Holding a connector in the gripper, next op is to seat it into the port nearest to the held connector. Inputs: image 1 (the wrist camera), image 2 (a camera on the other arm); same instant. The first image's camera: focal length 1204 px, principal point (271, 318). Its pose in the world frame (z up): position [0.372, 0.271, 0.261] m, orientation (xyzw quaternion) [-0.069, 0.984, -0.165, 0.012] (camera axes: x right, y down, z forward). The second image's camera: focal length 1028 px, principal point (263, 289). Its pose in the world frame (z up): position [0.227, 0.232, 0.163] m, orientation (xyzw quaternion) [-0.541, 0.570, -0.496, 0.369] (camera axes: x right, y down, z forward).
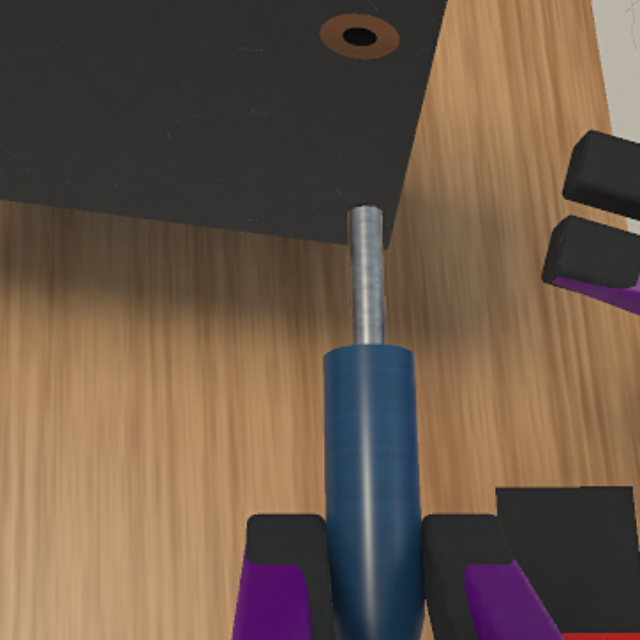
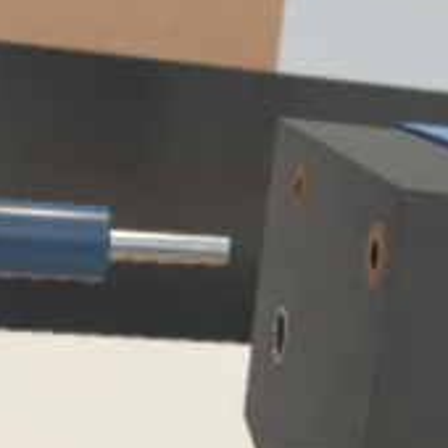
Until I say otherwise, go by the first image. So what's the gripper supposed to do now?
Swing the connector's rear end 8° to the left, pivoting on its tip. Shift the connector 3.2 mm to the left and 0.7 mm toward the viewer. Then slide it straight in.
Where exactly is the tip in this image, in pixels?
(364, 208)
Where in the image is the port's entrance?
(359, 36)
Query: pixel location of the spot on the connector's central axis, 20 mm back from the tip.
(369, 375)
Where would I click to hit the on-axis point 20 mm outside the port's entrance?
(339, 185)
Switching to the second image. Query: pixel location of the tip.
(229, 251)
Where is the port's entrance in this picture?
(374, 255)
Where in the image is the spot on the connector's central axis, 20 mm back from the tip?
(89, 243)
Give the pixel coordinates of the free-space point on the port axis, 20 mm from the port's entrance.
(242, 243)
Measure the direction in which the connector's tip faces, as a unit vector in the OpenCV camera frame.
[0.95, 0.04, 0.30]
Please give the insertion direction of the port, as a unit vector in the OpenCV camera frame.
[0.98, 0.08, 0.17]
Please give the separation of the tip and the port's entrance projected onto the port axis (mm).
22.2
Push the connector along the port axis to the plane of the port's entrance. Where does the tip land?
(379, 264)
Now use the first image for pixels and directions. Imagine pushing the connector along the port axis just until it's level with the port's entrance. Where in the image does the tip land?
(385, 42)
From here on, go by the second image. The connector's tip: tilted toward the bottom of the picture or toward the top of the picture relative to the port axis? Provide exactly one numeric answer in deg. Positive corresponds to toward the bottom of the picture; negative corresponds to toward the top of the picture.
-1
